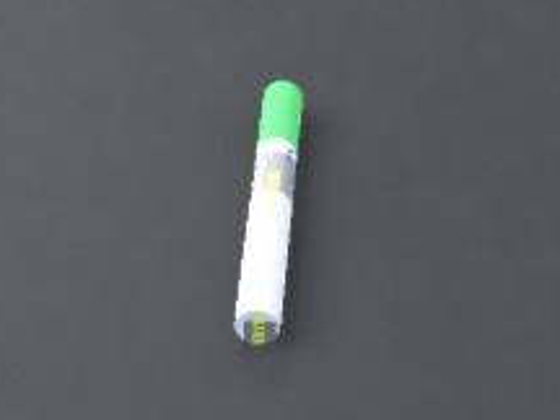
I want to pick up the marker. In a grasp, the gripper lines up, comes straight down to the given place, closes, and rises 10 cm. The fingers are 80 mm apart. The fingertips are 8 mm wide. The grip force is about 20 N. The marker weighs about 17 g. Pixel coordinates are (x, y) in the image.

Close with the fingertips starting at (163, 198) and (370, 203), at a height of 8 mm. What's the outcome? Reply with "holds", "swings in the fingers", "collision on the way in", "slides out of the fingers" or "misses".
holds
